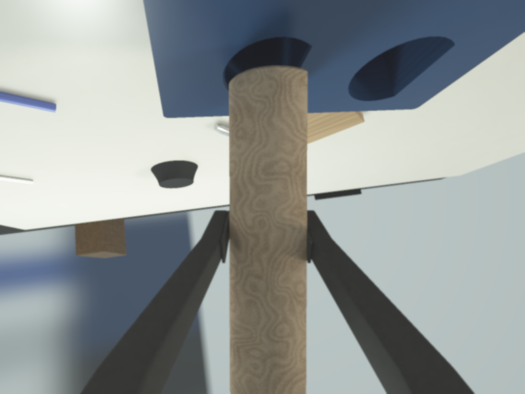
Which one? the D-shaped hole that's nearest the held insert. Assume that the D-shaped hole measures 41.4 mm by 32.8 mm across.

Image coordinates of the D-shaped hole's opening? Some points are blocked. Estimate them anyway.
(270, 73)

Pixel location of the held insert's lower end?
(274, 84)

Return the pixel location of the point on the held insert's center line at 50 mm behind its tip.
(274, 198)

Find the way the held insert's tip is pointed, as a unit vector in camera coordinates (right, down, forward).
[0.00, -1.00, -0.02]

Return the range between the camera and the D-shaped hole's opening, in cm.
14.1 cm

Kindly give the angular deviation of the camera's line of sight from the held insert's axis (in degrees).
69.7°

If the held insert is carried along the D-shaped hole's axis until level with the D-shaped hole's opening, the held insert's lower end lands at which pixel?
(272, 70)

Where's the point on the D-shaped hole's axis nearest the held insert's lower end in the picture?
(273, 87)

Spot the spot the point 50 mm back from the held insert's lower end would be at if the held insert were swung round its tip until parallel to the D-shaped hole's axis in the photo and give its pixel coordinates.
(296, 194)

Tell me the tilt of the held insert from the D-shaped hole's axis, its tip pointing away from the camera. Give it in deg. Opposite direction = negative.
-11.7

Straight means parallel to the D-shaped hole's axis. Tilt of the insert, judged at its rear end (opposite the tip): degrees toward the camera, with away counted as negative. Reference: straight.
-11.7°

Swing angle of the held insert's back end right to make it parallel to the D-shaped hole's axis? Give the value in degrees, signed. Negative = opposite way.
+11.1

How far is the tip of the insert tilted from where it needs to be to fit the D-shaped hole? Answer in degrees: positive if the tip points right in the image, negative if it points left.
+11.1°

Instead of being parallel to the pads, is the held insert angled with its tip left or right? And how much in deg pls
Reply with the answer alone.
0.0°

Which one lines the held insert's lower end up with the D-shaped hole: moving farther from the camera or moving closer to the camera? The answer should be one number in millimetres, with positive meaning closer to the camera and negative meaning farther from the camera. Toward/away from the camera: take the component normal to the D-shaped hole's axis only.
-2

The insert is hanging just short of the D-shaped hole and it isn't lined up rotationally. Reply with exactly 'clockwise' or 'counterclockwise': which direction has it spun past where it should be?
counterclockwise

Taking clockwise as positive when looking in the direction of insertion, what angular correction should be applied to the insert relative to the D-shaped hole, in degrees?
13.8°
